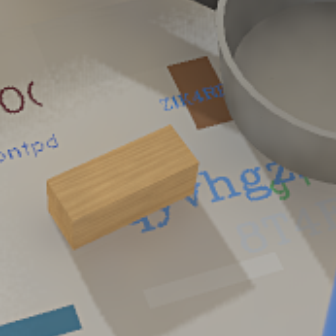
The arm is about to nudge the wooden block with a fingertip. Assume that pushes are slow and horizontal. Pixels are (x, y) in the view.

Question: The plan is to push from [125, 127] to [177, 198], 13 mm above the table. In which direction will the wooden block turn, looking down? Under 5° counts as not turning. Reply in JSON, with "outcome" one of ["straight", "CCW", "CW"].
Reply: {"outcome": "CW"}
